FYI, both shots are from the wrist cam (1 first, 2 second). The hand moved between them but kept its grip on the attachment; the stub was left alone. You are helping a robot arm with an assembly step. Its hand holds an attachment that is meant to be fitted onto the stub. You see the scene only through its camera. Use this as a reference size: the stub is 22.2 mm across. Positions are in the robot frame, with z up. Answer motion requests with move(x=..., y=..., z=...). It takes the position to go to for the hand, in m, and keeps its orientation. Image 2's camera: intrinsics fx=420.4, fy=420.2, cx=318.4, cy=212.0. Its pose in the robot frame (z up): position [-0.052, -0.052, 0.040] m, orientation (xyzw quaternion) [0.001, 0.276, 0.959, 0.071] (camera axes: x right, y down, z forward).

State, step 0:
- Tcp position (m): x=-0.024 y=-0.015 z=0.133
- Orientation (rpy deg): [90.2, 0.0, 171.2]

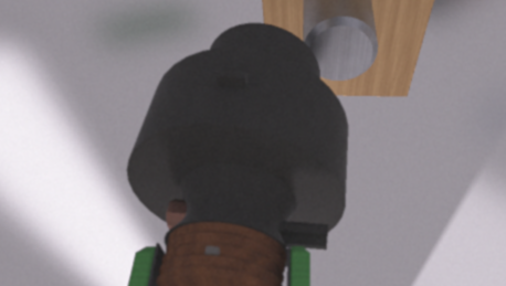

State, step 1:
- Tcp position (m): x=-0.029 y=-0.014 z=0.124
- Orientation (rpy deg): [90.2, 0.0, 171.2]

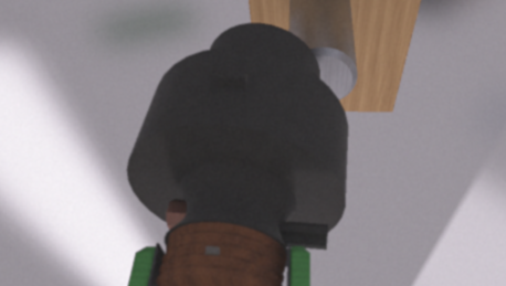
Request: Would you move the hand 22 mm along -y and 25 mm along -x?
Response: move(x=-0.054, y=-0.036, z=0.124)
